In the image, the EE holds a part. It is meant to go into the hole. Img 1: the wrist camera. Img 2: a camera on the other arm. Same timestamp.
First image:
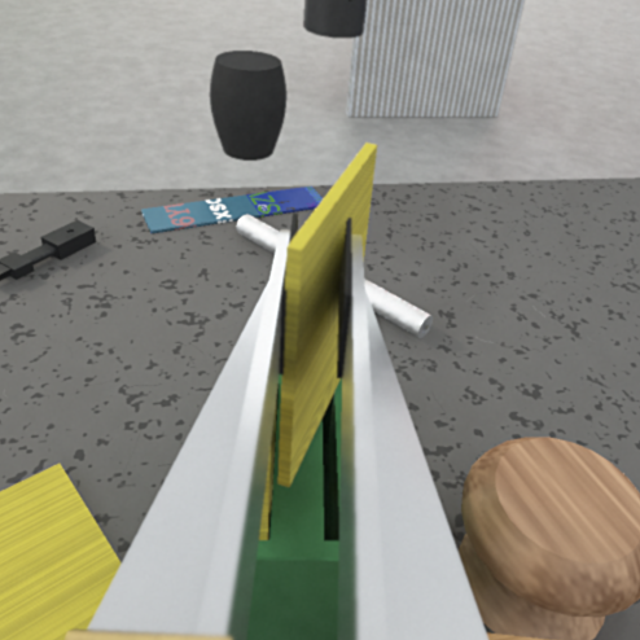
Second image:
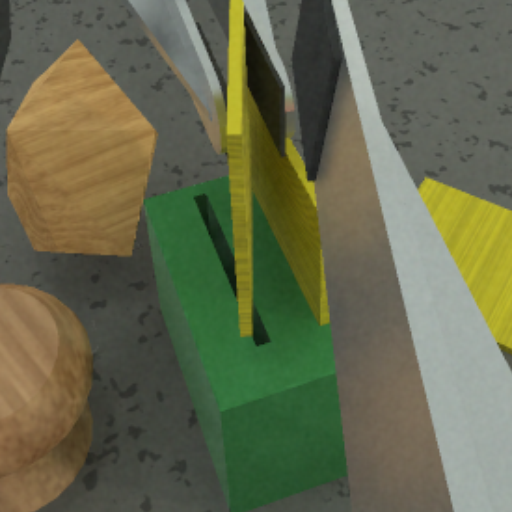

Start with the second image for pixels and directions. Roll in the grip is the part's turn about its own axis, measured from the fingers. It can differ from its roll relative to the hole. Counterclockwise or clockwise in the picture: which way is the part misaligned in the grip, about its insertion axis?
clockwise
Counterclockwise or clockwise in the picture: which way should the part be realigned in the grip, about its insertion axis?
counterclockwise
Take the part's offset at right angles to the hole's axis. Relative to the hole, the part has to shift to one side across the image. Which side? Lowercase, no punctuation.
left
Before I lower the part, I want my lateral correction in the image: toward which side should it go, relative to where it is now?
The left.
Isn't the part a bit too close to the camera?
Yes
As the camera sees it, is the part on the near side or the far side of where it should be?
the near side
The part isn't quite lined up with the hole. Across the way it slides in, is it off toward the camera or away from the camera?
toward
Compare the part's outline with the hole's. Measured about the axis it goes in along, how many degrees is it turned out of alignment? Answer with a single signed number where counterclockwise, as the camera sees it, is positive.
-19.8 degrees
